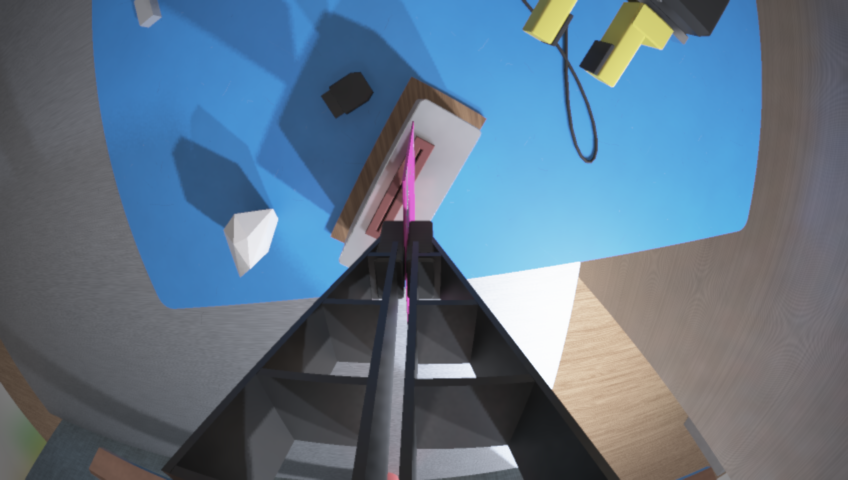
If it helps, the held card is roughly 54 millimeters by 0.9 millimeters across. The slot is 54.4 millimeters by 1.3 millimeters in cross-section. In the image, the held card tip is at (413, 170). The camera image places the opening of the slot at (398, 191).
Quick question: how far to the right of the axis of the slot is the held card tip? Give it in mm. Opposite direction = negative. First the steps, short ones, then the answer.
Leading end at (413, 170), slot at (398, 191)
Gap along the axis ≈ 8.6 mm
Pushed straight in, it lands at (413, 167)
Its miss has a component of 15.1 px to the right
Scale that way ≈ 1.79 px/mm
Offset = 15.1 / 1.79 = 8.4 mm
=> 8.4

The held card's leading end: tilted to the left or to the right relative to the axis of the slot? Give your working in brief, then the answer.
Leading end at (413, 170)
50 mm back along its center line: (410, 211)
If it were straight, that would be at (418, 197)
The difference has a component of 8.3 px to the left
At about 2.53 px/mm, that's 8.3 / 2.53 = 3.3 mm
Its back end leans asin(3.3 / 50) = 4° that way, so its leading end points to the right
=> Right

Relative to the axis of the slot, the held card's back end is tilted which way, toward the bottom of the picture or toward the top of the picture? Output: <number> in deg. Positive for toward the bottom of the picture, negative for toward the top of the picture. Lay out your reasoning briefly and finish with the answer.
Leading end at (413, 170)
50 mm back along its center line: (410, 211)
If it were straight, that would be at (418, 197)
The difference has a component of 14.5 px toward the bottom of the picture
At about 2.4 px/mm, that's 14.5 / 2.4 = 6.0 mm
Its back end leans asin(6.0 / 50) = 7° that way, so its leading end points toward the top of the picture
=> 7

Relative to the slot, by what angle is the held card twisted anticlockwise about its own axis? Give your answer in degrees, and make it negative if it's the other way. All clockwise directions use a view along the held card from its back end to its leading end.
29

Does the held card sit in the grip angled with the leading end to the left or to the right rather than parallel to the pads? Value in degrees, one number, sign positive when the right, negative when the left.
0

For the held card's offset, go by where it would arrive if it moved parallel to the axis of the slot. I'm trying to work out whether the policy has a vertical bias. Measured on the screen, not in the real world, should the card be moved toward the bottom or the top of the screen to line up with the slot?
Bottom

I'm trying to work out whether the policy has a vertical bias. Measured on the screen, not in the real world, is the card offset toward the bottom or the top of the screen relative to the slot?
Top

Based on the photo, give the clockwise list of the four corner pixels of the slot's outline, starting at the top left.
(419, 150), (421, 151), (379, 229), (377, 228)

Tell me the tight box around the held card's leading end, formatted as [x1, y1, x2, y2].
[412, 123, 415, 213]

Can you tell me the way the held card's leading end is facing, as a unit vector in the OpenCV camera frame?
[0.00, -0.51, 0.86]
